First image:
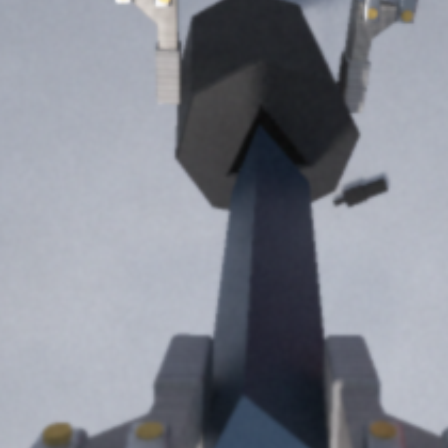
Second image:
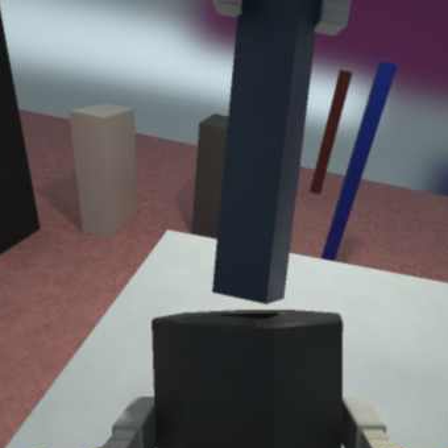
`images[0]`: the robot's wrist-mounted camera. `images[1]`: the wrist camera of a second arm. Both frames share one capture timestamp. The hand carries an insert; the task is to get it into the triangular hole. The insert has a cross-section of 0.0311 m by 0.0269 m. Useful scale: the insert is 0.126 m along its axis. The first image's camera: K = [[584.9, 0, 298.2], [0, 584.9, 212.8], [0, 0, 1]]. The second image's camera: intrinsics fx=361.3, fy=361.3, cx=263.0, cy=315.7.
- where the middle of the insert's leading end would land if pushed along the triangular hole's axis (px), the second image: (254, 314)
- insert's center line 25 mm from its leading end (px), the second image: (261, 234)
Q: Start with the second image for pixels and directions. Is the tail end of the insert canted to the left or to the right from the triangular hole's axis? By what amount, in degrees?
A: 6.9° right
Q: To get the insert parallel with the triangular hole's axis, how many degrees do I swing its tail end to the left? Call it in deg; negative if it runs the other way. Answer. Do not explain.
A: 6.9
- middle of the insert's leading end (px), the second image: (254, 298)
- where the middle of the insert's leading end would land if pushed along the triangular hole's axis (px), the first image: (265, 158)
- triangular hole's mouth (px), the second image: (254, 315)
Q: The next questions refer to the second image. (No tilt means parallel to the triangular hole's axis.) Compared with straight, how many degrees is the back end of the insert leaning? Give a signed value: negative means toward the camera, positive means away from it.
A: -3.8°
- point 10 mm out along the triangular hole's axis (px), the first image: (268, 163)
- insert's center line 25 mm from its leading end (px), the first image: (265, 200)
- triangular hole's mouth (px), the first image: (266, 149)
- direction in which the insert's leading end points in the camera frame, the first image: [-0.03, -0.54, 0.84]
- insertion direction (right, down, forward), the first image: [-0.14, -0.59, 0.79]
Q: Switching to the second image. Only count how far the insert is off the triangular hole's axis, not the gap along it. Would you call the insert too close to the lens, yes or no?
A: No
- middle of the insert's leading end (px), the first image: (266, 166)
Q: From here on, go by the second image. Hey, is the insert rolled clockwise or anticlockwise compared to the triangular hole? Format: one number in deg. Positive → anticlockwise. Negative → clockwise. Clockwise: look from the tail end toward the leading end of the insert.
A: 3.4
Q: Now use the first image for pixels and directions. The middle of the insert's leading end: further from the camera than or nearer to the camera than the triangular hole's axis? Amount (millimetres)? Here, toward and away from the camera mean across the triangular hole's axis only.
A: 3.8 mm further
